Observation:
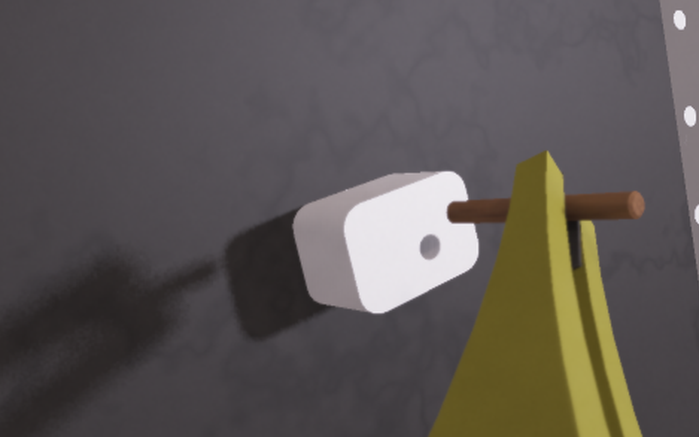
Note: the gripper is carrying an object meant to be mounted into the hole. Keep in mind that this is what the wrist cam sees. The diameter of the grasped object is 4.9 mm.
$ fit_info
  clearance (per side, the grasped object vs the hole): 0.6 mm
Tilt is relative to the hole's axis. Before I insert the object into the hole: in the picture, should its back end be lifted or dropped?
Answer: Dropped
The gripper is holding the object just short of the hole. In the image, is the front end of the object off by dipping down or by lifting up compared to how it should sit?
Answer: down
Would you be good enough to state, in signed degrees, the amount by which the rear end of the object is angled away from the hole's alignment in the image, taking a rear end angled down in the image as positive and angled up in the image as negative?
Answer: -2°
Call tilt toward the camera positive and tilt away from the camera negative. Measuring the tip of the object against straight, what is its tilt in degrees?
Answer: +5°
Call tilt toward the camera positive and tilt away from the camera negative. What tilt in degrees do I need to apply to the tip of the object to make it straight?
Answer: -5°
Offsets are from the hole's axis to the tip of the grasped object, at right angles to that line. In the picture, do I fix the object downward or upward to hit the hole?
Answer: Fix it downward in the picture.
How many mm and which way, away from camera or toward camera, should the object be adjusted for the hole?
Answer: 11.4 mm away from the camera.
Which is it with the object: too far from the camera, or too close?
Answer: Too close to the camera, 11.4 mm.
